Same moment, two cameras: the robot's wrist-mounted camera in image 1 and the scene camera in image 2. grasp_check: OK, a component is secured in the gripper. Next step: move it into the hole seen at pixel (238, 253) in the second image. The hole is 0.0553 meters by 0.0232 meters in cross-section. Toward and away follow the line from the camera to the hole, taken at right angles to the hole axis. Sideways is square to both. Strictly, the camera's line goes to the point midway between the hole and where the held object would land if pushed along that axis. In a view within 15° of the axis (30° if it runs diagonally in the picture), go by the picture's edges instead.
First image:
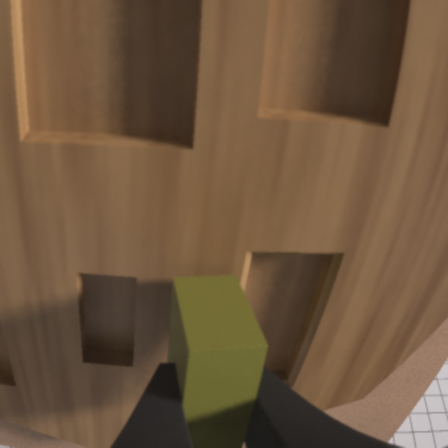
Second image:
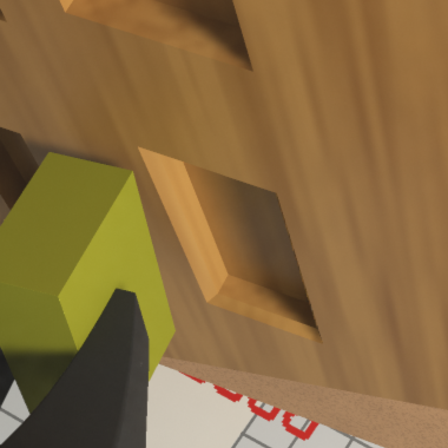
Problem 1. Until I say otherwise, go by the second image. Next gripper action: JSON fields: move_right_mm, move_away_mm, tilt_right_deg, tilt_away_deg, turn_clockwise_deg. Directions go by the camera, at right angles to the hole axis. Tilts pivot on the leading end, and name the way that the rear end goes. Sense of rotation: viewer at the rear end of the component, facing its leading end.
{"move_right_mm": 20.6, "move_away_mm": -11.0, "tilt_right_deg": -1, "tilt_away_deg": 12, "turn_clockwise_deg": 1}
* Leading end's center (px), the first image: [197, 349]
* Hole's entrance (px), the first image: [274, 331]
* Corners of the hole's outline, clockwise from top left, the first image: [253, 257], [336, 258], [288, 385], [221, 385]
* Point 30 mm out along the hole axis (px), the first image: [290, 415]
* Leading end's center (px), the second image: [116, 246]
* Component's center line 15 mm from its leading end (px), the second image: [81, 306]
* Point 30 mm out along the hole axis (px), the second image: [164, 388]
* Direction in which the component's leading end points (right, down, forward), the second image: [0.28, -0.75, 0.60]
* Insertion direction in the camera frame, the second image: [0.38, -0.82, 0.44]
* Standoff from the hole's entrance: 6.6 mm
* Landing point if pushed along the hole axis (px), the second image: [132, 219]
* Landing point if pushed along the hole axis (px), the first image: [196, 332]
